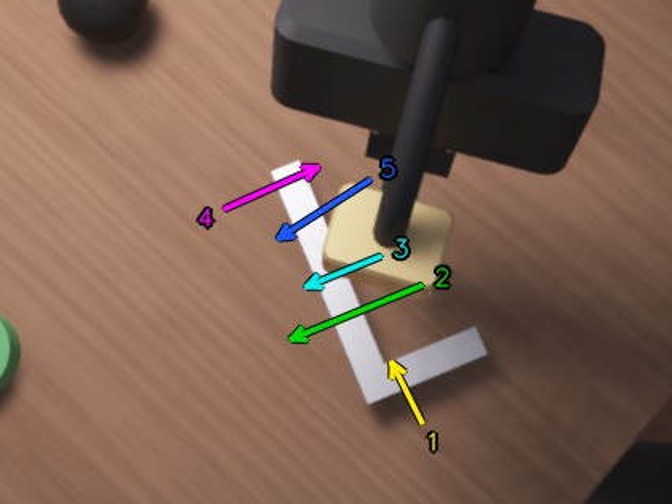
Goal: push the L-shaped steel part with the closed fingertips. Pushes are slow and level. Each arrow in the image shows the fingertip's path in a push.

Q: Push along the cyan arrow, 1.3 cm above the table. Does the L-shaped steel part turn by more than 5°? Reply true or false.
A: true
